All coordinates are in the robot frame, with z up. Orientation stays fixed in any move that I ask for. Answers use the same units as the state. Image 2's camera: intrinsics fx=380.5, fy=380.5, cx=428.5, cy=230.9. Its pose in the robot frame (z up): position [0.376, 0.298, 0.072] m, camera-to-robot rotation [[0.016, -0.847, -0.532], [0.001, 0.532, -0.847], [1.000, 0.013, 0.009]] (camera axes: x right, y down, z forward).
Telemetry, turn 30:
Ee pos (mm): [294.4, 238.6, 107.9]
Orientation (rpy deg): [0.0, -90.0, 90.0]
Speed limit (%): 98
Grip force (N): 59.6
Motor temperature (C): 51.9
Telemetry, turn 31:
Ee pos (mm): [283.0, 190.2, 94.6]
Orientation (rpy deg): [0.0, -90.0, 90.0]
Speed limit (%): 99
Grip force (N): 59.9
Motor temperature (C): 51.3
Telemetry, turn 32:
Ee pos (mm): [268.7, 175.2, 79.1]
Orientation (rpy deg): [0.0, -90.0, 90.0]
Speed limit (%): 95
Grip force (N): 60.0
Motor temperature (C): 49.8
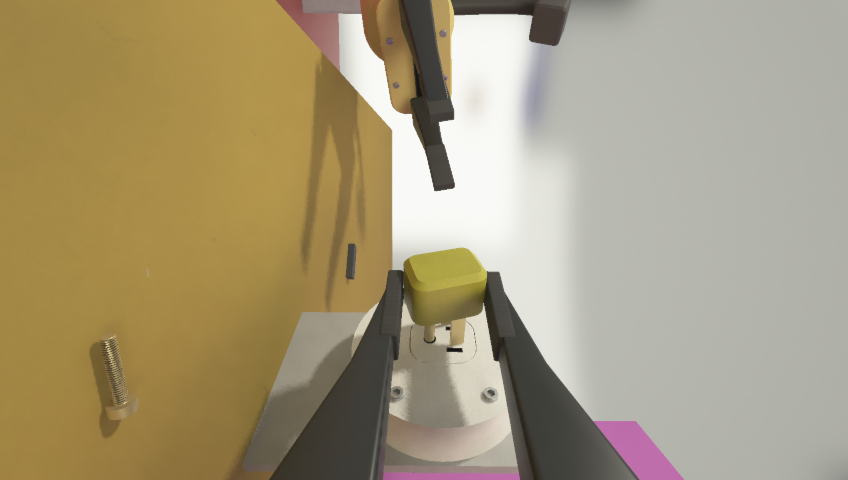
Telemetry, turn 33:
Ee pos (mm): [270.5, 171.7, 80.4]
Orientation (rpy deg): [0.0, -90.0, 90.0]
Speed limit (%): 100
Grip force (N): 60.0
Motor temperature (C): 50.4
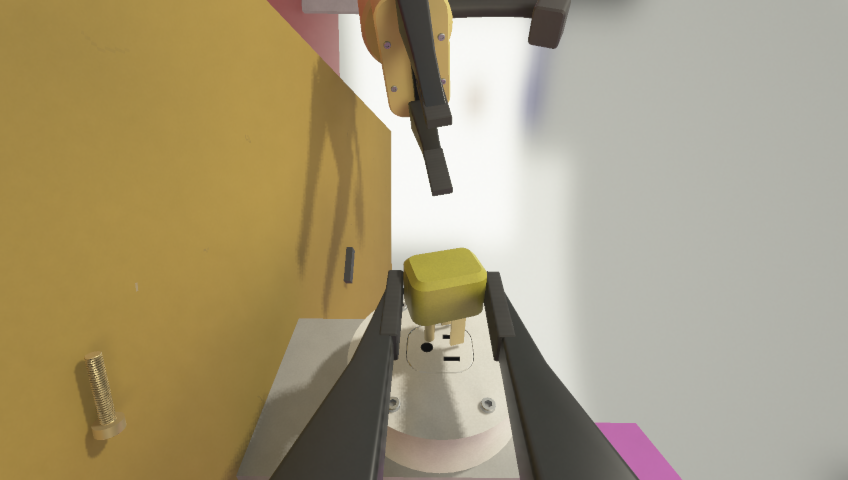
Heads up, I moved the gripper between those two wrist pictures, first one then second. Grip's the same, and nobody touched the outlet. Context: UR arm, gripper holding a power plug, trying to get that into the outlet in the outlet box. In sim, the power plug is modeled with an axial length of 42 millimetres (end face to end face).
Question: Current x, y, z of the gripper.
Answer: [270.5, 171.7, 80.4]
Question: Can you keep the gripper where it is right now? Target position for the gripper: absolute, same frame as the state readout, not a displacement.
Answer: [270.5, 171.7, 80.4]
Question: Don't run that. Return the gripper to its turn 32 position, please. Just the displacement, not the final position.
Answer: [-1.8, 3.5, -1.3]
